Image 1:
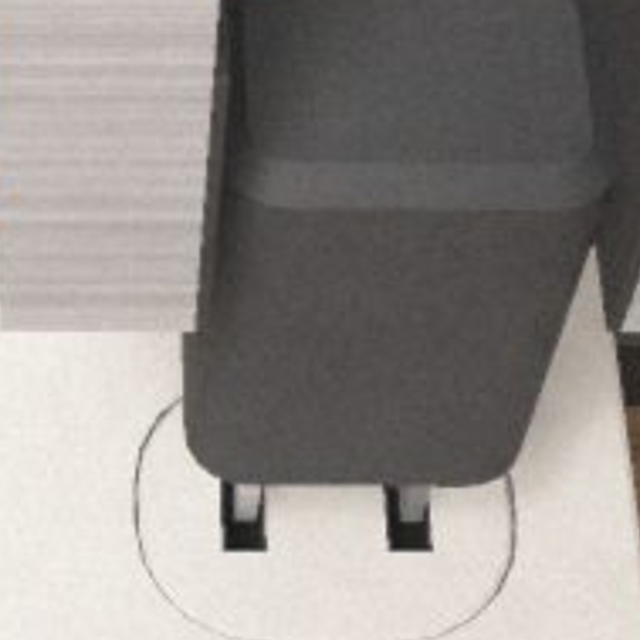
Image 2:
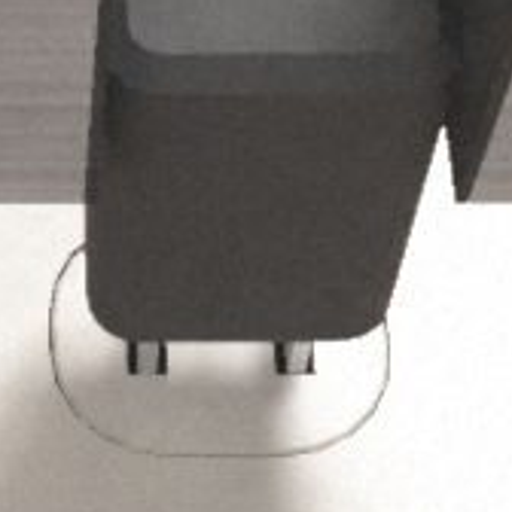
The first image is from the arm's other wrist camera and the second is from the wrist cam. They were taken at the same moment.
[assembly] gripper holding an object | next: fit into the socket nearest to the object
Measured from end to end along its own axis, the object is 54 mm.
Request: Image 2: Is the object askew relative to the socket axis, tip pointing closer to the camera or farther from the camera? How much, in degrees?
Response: 0 deg

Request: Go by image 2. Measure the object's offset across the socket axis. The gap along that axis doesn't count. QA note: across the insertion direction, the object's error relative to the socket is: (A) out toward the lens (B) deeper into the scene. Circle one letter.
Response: A

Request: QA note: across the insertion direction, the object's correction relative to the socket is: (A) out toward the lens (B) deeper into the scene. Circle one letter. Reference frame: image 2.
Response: B

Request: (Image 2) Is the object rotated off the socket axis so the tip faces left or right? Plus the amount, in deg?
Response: Right, 1 deg
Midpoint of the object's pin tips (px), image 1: [325, 486]
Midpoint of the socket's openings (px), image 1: [324, 502]
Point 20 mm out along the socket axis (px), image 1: [348, 373]
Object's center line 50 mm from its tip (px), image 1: [407, 104]
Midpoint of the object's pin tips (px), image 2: [218, 343]
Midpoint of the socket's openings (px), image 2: [219, 331]
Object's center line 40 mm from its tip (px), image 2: [260, 82]
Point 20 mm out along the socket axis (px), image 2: [242, 213]
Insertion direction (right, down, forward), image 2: [0.00, 0.53, 0.85]
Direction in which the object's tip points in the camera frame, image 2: [0.02, 0.53, 0.85]
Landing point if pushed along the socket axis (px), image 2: [218, 344]
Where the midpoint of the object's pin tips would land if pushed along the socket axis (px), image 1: [325, 488]
